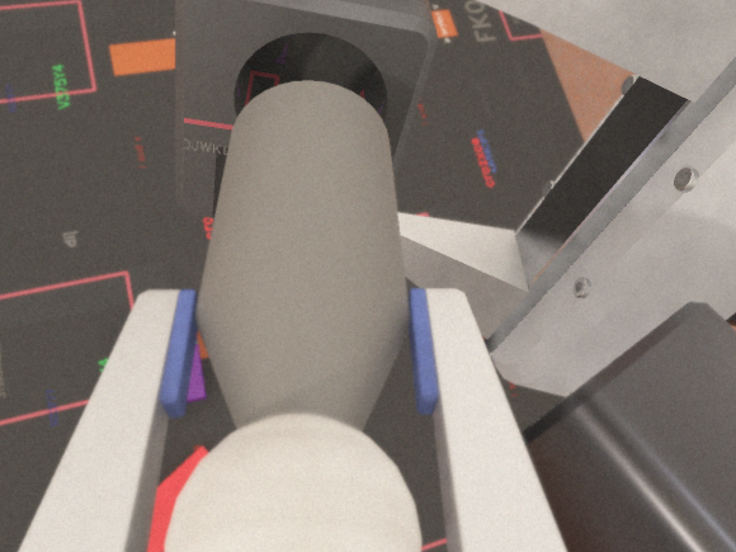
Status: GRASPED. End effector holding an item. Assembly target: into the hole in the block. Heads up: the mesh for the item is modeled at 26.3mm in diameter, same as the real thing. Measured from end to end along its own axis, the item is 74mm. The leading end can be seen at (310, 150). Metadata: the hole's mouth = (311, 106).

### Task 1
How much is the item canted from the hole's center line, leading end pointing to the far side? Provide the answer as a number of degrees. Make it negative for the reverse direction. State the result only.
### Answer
-0.2
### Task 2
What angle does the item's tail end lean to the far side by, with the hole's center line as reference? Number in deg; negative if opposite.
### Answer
+0.2
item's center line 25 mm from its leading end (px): (306, 258)
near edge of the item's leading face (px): (313, 82)
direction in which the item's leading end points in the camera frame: [-0.02, -0.71, 0.70]
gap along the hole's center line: 13 mm
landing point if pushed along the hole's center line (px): (312, 108)
